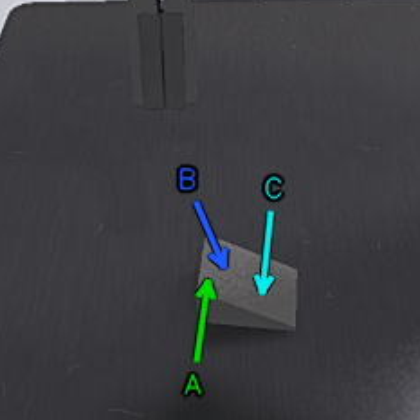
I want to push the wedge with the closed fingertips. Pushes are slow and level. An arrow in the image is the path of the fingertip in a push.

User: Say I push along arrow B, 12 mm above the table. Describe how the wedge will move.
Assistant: It slides, and turns counterclockwise by about 10° (seen from above).
